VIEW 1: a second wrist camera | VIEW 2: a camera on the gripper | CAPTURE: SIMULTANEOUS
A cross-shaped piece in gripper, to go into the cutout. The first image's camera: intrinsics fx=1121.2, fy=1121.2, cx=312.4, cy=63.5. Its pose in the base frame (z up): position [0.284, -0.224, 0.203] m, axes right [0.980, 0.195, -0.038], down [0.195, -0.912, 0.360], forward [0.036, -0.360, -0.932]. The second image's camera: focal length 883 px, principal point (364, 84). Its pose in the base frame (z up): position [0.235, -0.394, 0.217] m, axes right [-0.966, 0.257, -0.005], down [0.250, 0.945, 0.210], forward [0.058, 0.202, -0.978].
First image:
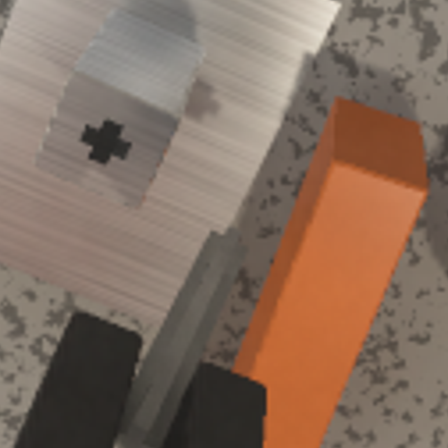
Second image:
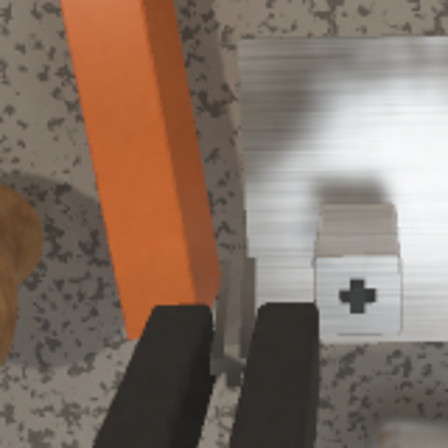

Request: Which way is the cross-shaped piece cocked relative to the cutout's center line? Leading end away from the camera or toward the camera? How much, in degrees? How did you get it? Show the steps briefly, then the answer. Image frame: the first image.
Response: Leading end at (227, 244)
50 mm back along its center line: (131, 443)
If it were straight, that would be at (185, 441)
The difference has a component of 20.3 px away from the camera
At about 6.23 px/mm, that's 20.3 / 6.23 = 3.3 mm
Its rear end leans asin(3.3 / 50) = 4° that way, so its leading end points toward the camera
So: Toward, 4 degrees

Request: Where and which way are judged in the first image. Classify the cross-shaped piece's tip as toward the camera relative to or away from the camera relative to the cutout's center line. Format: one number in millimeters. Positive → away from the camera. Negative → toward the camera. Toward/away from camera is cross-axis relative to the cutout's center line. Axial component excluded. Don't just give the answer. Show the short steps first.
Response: The first image: leading end at (227, 244), cutout at (105, 142)
The second image: leading end at (239, 264), cutout at (357, 296)
Let g be the gap along the axis, d the offset away from the first image's camera, and s the offset to the right in the first image
s ≈ 24.8 mm
In the first image it looks 6.8 mm out along the axis: 0.47 g + 0.87 d - 0.12 s = 6.8
In the second image it looks -6.2 mm out along the axis: 0.43 g - 0.89 d + 0.13 s = -6.2
Solving: g = 0.6 mm, d = 10.9 mm
So: 10.9
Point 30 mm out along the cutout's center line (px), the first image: (61, 232)
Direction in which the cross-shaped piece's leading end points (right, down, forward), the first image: [0.18, -0.37, 0.91]
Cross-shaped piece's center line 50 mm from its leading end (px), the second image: (232, 364)
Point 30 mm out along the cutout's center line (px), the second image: (355, 366)
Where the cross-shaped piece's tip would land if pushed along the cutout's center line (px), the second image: (240, 262)
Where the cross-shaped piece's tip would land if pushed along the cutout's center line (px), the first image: (227, 242)

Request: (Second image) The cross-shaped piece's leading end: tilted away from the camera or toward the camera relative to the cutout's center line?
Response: Away
